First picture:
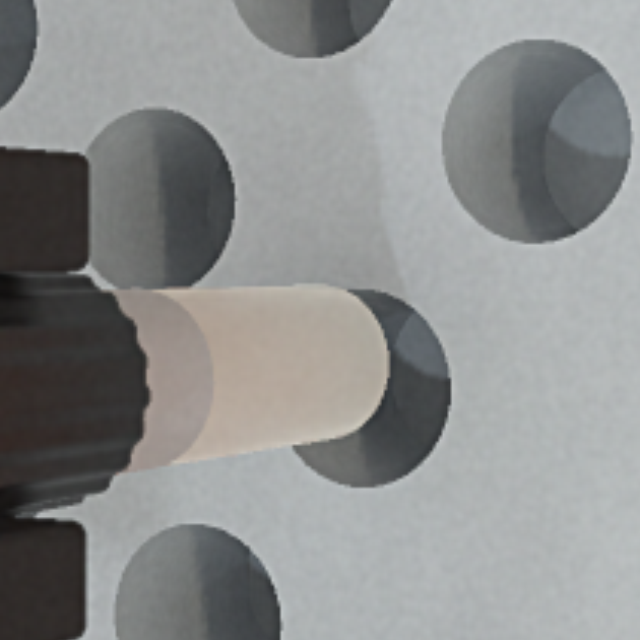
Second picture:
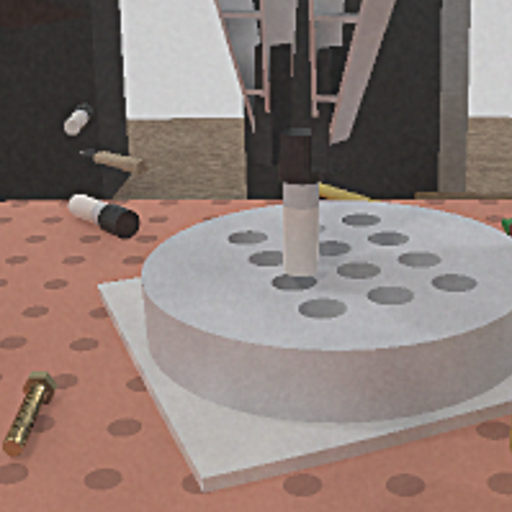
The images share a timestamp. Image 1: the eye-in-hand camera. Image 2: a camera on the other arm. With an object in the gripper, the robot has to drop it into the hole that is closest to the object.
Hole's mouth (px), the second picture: [294, 281]
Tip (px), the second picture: [300, 271]
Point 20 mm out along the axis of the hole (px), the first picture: [214, 407]
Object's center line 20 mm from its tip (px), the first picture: [156, 377]
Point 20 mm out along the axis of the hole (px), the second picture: [292, 222]
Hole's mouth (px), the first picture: [360, 388]

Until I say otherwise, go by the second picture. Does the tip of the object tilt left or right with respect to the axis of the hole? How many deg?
2 degrees left

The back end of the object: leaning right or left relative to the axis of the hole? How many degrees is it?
2 degrees right

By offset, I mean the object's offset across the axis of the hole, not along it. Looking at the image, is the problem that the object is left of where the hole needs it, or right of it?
It's right of it.

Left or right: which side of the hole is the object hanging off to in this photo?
right
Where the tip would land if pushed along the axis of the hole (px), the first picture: [353, 359]
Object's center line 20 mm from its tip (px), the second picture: [301, 210]
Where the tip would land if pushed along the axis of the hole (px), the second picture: [300, 282]
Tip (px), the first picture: [328, 361]
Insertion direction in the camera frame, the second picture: [0.01, 0.94, 0.34]

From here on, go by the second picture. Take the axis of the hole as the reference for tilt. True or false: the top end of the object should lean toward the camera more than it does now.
True

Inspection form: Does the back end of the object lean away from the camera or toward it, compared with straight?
The back end leans 3° away from the camera.
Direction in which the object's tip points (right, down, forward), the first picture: [0.40, 0.01, 0.92]
